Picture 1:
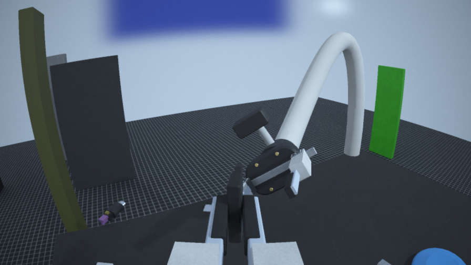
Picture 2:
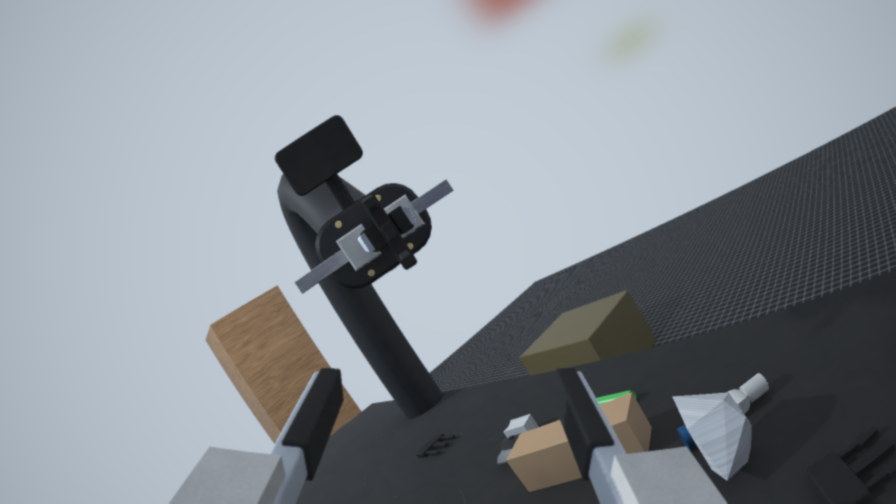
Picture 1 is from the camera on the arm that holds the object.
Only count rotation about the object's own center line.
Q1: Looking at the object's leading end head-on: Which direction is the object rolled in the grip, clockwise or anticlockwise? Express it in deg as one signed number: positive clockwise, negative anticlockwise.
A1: 1
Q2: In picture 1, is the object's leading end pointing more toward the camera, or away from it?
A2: Away
